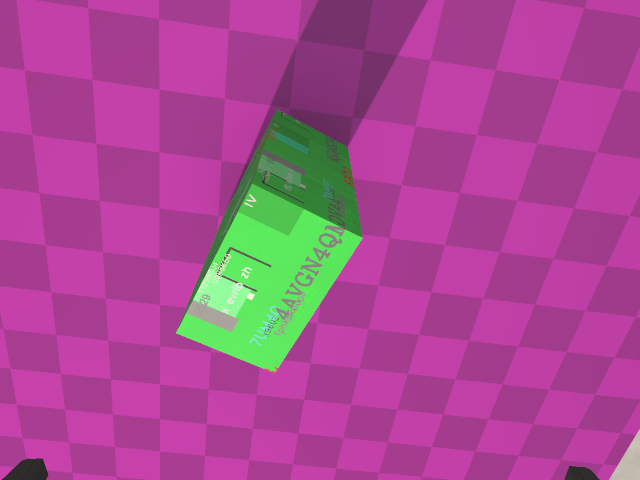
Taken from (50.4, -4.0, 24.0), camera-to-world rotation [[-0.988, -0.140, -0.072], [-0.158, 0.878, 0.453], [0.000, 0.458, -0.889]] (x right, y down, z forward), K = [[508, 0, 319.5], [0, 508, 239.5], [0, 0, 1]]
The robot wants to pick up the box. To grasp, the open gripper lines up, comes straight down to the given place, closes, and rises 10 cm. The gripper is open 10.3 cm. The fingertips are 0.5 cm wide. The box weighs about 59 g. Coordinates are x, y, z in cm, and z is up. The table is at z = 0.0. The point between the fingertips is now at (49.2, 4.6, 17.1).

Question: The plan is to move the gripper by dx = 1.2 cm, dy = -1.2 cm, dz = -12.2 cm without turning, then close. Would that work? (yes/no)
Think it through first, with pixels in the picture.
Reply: Open fingertips: (158, 180) and (416, 185)
Their height above the table: 4.9 cm
Way in: clear.
The fingers overlap it by 4.8 cm from their tips.
Width at the pads: 4.3 cm
Once gripped, the pads press on it about 10° from head-on.
Weight: about 59 g
Center of mass: (275, 224), 2.2 cm horizontally from the middle of where it's gripped
The pads can hold that.
Answer: yes

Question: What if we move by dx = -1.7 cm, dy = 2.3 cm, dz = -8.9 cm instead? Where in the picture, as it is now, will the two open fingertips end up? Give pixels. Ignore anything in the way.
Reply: (212, 310) and (484, 315)
